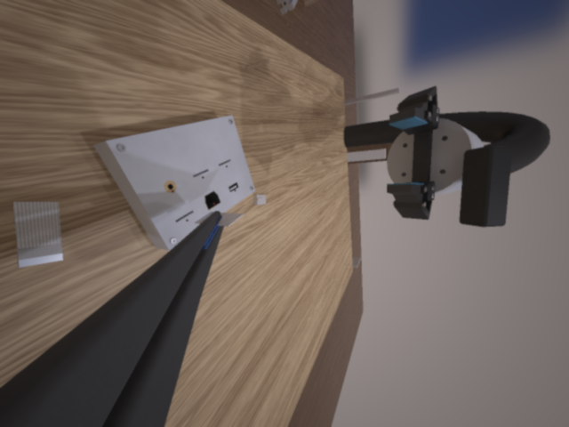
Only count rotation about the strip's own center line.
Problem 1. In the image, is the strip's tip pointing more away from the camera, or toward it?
Away
